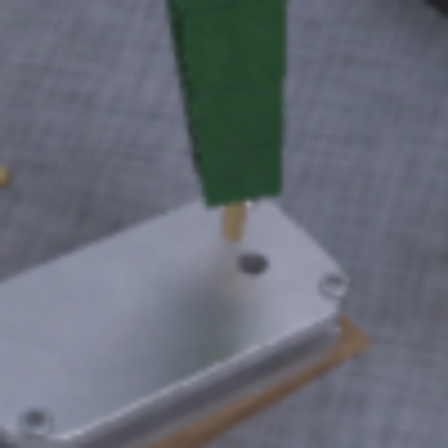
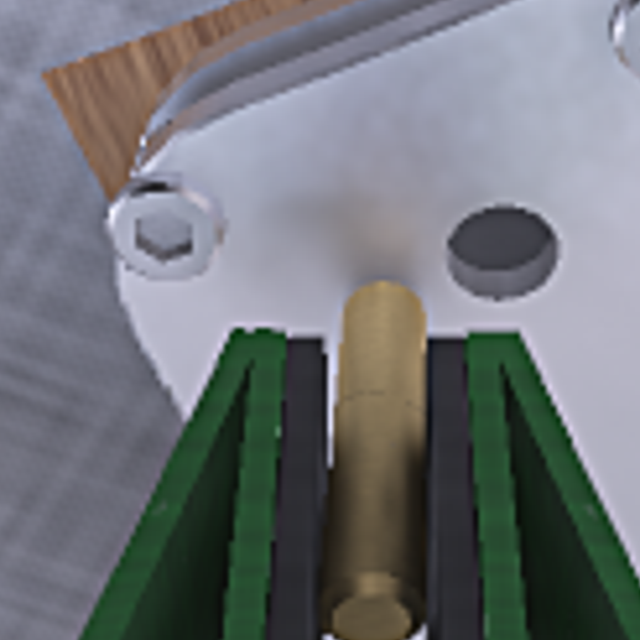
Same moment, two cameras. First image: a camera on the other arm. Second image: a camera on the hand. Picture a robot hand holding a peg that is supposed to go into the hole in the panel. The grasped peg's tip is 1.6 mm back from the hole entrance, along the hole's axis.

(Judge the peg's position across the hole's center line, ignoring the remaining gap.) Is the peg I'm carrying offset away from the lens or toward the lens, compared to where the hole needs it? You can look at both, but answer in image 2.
It's offset away from the lens.
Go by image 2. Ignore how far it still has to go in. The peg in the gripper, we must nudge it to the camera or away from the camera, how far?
To the camera, 3 mm.
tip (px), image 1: (232,236)
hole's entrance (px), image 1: (252,263)
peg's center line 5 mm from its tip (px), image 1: (233,217)
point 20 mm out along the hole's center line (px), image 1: (260,186)
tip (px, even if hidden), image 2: (384,310)
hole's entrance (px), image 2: (502,253)
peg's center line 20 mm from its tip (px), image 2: (376,499)
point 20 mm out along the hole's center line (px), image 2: (527,433)
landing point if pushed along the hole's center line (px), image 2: (384,297)
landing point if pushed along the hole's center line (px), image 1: (231,242)
